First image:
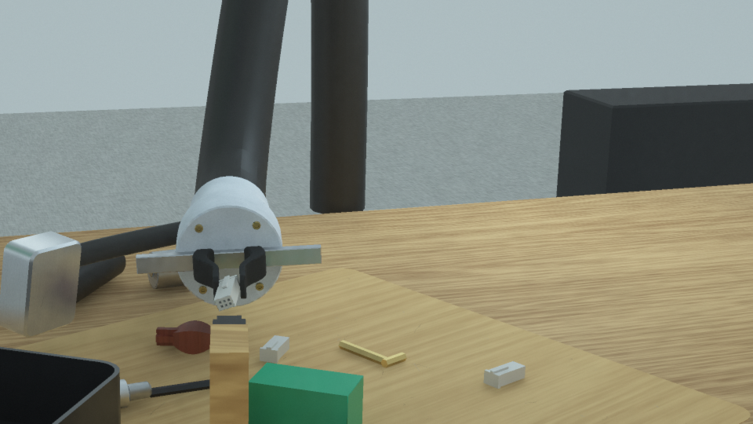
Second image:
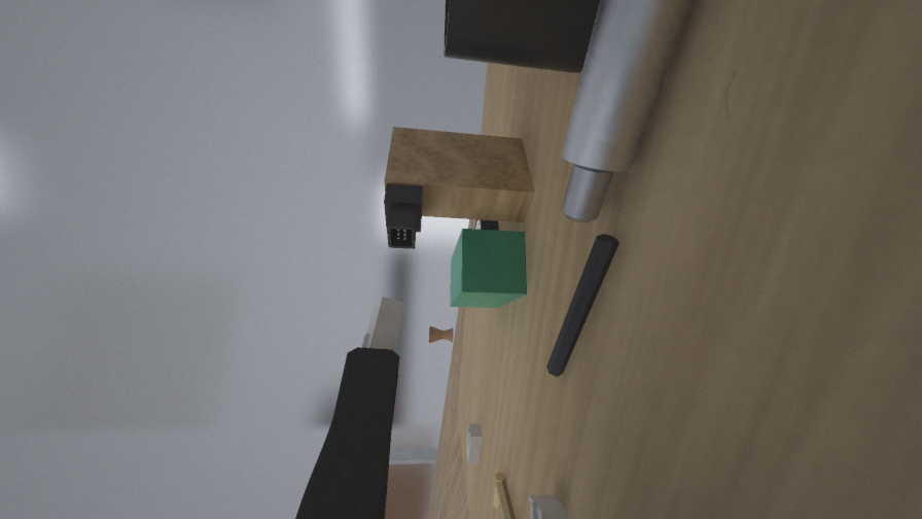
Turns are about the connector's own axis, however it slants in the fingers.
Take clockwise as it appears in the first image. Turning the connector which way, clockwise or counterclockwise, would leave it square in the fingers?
clockwise

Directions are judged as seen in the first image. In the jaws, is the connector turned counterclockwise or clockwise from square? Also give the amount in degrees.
counterclockwise, 19°

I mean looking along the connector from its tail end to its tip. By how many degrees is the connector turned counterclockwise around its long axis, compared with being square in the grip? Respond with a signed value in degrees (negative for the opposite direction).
-19
